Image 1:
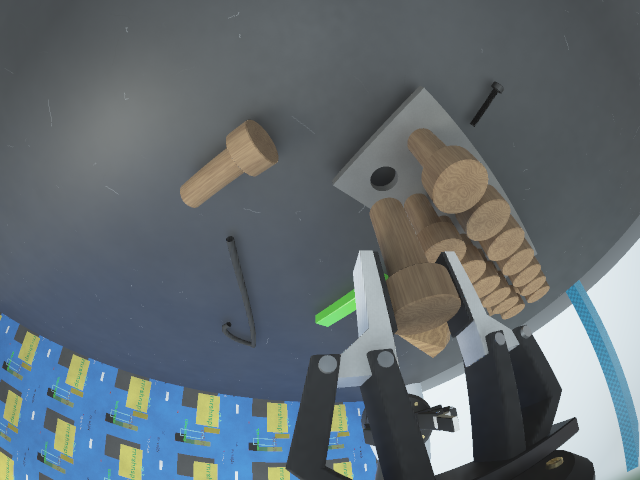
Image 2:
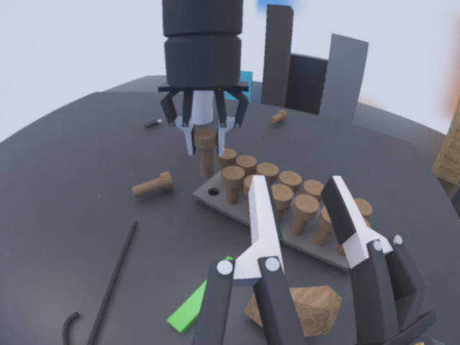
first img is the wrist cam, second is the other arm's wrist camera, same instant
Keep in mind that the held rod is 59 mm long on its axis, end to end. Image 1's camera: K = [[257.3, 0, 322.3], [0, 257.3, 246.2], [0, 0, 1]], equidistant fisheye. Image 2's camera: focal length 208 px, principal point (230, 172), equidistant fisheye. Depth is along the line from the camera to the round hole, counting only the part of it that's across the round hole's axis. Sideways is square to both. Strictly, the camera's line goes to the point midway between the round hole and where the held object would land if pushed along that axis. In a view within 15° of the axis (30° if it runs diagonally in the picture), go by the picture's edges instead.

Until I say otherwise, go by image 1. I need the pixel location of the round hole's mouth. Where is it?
(384, 179)

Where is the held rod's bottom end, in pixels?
(385, 209)

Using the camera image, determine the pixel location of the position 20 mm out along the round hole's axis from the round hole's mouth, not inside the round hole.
(394, 199)

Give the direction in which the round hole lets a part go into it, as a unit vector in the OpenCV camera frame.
[-0.07, -0.72, 0.69]

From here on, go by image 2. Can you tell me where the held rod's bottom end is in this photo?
(207, 174)

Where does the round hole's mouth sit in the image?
(213, 191)

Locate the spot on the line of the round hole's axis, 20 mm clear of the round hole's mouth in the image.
(213, 180)

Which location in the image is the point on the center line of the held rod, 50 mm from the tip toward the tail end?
(205, 140)

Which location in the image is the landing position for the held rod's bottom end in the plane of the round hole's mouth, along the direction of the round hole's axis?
(208, 191)

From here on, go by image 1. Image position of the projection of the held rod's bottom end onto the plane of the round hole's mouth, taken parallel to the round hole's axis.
(372, 178)

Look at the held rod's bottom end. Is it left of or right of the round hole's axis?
left

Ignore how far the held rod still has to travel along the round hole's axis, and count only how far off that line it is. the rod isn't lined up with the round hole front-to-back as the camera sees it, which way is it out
forward, toward the camera

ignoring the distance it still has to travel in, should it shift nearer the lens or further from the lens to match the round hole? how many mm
further from the lens, 4 mm

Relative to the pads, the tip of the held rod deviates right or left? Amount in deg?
0.0°

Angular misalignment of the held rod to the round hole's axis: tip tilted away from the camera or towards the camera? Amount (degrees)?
0.0°
